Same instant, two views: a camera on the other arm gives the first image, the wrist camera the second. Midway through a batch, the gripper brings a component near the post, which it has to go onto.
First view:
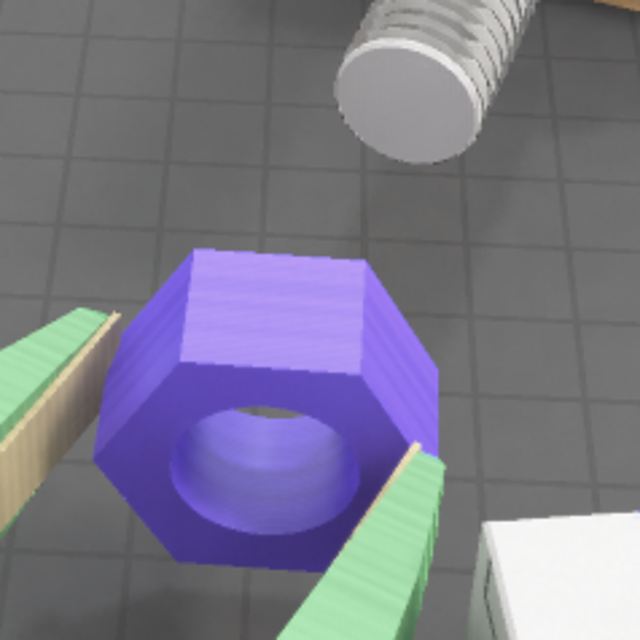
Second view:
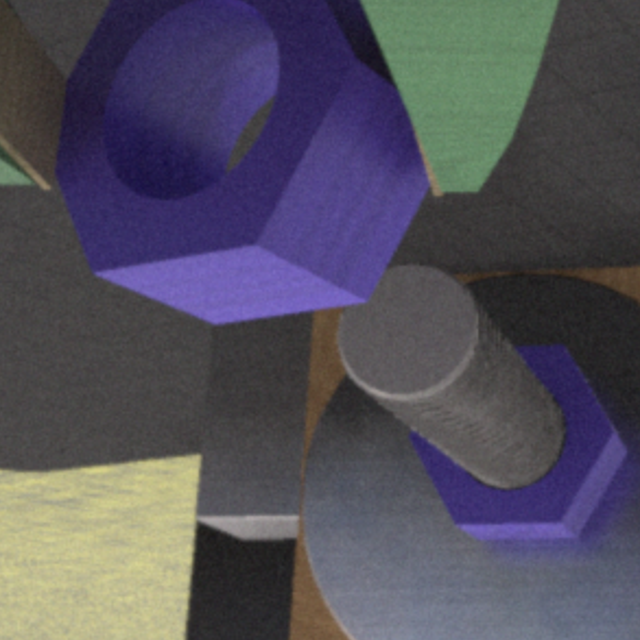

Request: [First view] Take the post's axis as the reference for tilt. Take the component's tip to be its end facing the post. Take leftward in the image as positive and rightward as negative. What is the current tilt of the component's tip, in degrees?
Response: 15°

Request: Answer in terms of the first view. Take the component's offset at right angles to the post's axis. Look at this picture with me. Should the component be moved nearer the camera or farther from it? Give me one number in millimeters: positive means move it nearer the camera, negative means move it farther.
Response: +4.3 mm

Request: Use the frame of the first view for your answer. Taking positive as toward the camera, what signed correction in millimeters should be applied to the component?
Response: +4.3 mm

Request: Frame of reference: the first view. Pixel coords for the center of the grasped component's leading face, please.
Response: [274, 356]

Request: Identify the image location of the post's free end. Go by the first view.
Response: [405, 106]

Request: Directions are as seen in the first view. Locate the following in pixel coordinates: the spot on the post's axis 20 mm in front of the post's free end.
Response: [356, 206]

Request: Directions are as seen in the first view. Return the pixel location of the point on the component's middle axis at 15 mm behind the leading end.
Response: [265, 458]

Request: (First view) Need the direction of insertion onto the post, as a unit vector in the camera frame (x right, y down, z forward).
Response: [0.33, -0.59, 0.74]

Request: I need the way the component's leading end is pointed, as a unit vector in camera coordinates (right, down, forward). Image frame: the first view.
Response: [0.06, -0.63, 0.77]

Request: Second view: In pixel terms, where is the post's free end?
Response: [406, 328]

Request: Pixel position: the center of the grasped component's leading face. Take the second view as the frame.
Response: [302, 166]

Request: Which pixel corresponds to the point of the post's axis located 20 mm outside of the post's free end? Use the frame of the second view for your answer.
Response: [356, 278]

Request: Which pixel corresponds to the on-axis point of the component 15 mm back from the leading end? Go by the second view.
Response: [203, 105]

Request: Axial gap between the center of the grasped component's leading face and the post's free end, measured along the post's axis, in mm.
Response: 43.1 mm

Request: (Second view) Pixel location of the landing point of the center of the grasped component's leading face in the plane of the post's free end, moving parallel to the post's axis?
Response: [421, 299]

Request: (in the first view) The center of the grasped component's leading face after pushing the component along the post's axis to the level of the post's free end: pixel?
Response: [389, 126]
